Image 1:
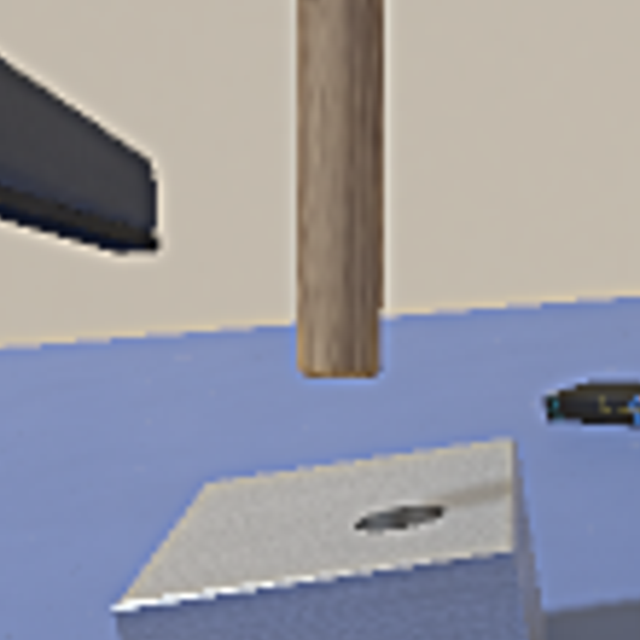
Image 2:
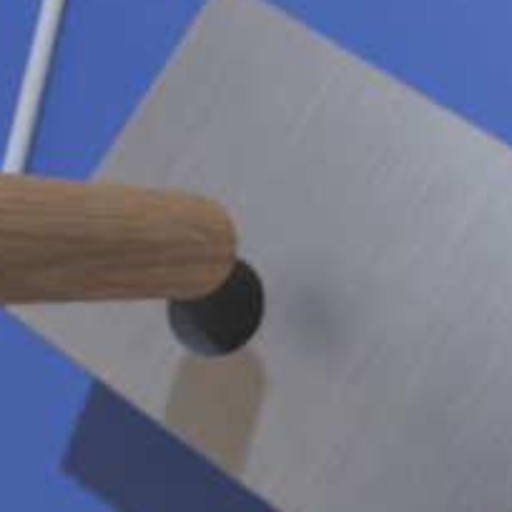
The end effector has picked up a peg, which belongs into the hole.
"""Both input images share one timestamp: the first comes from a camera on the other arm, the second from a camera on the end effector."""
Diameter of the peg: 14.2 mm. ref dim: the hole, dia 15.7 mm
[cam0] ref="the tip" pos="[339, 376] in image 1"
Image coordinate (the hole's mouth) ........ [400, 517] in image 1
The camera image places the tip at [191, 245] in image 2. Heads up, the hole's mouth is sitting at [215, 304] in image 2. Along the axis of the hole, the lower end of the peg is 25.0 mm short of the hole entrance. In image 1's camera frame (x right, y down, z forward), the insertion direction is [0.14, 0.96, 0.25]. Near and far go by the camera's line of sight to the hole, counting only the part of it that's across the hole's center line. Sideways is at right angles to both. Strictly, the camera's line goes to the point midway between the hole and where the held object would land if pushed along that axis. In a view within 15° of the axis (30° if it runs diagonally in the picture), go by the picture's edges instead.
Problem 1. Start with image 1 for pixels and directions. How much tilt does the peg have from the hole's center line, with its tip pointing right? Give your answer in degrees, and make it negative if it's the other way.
-10

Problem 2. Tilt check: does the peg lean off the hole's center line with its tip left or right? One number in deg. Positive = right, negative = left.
-10

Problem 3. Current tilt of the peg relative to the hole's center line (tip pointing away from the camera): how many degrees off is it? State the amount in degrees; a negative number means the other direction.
-4

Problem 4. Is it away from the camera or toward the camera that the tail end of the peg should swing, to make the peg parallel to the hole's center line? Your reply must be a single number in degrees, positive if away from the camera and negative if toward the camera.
-4

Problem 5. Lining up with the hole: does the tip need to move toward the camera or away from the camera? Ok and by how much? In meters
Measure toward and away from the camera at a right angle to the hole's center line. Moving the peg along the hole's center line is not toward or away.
0.0039 m toward
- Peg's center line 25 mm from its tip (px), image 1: [340, 225]
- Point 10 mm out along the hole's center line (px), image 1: [390, 460]
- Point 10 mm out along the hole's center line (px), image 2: [190, 292]
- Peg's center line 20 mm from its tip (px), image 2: [126, 243]
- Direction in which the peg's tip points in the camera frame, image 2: [0.33, 0.03, 0.94]
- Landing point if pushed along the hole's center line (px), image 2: [255, 279]
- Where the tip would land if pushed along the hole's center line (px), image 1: [365, 518]

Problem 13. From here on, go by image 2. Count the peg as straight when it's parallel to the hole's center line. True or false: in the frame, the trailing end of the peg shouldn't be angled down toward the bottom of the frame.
True
